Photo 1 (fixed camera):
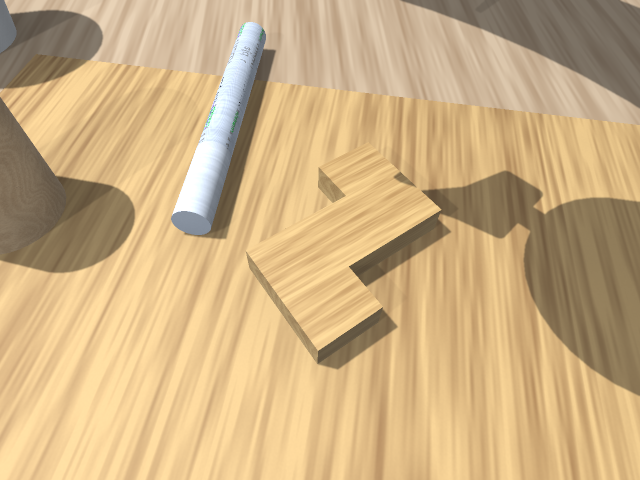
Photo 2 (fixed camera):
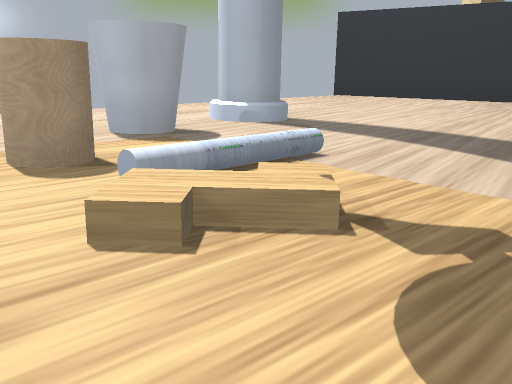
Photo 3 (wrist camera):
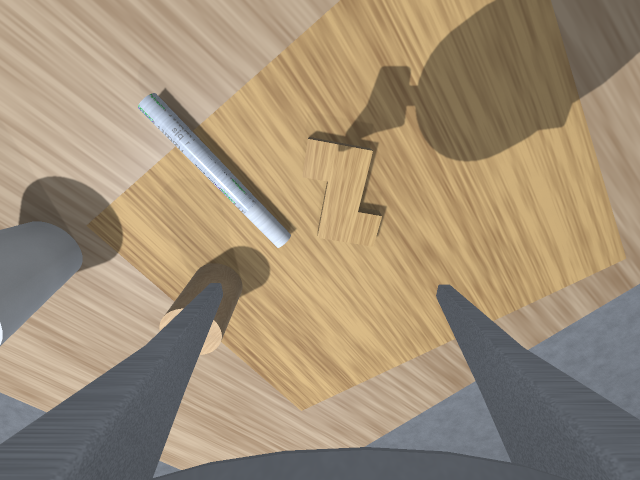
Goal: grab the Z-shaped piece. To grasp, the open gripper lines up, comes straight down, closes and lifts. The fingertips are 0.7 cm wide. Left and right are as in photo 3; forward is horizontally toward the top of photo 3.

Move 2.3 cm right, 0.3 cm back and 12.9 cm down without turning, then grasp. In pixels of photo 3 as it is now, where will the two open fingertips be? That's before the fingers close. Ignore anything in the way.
(300, 198) and (407, 199)

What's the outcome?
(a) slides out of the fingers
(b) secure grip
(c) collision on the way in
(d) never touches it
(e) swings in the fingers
b

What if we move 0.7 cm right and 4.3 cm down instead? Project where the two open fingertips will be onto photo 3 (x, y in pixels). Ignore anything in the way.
(259, 242) and (420, 243)

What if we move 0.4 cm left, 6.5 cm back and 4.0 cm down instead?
(250, 336) and (388, 337)
